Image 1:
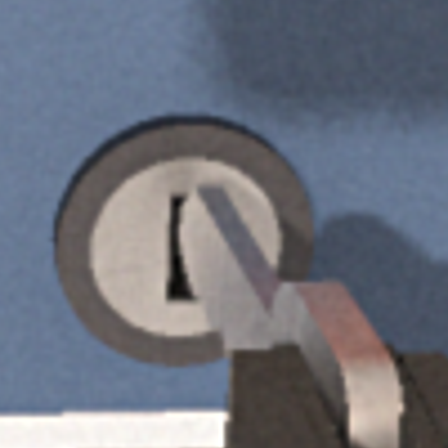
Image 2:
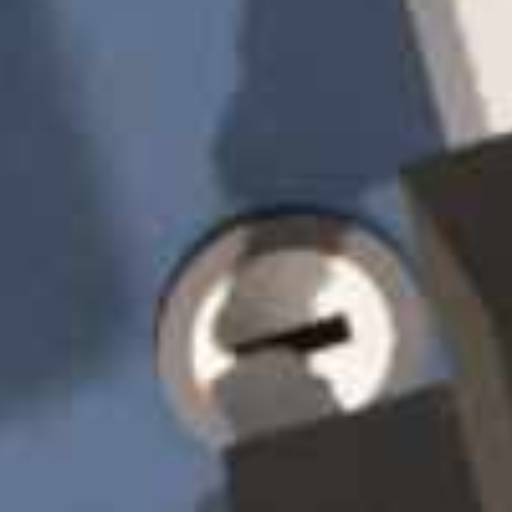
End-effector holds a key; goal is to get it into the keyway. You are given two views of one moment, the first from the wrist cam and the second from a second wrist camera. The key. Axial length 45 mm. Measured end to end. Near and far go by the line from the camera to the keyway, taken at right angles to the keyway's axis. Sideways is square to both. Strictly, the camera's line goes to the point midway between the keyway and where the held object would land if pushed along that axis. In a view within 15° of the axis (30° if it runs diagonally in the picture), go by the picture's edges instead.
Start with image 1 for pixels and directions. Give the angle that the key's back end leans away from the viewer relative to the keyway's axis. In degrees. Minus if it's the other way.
5
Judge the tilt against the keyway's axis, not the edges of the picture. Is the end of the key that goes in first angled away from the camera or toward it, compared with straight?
toward
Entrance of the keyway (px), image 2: (292, 344)
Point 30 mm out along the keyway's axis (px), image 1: (250, 413)
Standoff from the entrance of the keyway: 2.7 mm
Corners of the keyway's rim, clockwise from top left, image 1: (170, 193), (205, 193), (200, 302), (165, 302)
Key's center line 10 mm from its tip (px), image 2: (281, 403)
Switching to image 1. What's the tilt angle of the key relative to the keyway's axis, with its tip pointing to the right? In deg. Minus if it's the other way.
-3
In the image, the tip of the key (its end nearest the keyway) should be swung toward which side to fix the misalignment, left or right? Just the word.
right
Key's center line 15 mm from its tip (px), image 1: (242, 308)
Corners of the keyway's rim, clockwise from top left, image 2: (229, 347), (345, 308), (355, 341), (239, 379)
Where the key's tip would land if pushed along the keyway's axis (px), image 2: (252, 355)
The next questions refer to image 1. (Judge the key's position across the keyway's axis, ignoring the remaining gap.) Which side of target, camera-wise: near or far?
Near.
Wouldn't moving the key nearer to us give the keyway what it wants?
No
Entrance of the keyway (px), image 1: (185, 248)
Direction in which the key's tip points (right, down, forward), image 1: [-0.10, -0.46, 0.88]
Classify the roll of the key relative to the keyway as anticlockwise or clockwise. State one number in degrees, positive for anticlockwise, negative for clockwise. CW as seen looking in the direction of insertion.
-2
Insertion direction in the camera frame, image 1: [-0.02, -0.41, 0.91]
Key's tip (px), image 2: (257, 367)
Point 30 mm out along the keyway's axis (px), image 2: (366, 502)
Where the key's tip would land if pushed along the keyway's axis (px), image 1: (189, 210)
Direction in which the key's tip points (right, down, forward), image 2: [-0.02, -0.28, 0.96]
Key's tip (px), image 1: (194, 223)
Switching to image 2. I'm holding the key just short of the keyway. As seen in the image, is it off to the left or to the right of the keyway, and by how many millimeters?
To the left, 3.0 mm
